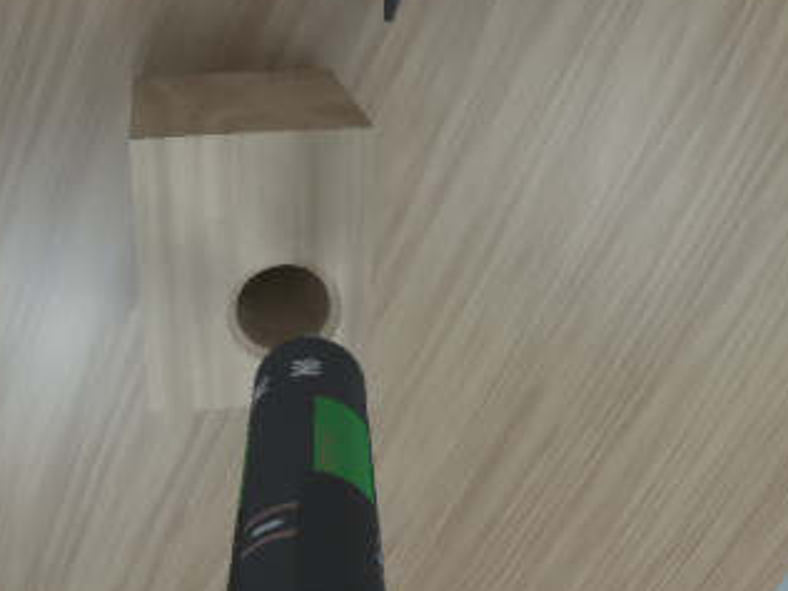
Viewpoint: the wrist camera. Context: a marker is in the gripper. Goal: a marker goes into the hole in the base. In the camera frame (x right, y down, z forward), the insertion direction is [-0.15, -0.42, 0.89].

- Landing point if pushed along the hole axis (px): (303, 312)
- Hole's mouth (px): (284, 312)
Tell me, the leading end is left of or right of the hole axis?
Right
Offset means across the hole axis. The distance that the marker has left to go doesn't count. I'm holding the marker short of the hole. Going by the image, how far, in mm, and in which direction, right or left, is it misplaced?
3 mm, right
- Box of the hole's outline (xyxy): [236, 269, 331, 355]
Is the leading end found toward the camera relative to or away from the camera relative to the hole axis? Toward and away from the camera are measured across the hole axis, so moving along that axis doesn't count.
Away
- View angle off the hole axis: 28 deg
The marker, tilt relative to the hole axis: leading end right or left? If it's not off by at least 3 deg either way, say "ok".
Right
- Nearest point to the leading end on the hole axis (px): (291, 335)
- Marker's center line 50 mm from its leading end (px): (308, 471)
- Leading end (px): (310, 334)
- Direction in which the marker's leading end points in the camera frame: [0.01, -0.33, 0.94]
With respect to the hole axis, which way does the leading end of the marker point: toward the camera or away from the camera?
Away
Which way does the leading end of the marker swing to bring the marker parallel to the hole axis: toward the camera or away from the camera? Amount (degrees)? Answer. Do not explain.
Toward, 8 deg
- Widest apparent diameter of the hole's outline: 97 px
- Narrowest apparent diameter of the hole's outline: 85 px
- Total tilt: 11 deg
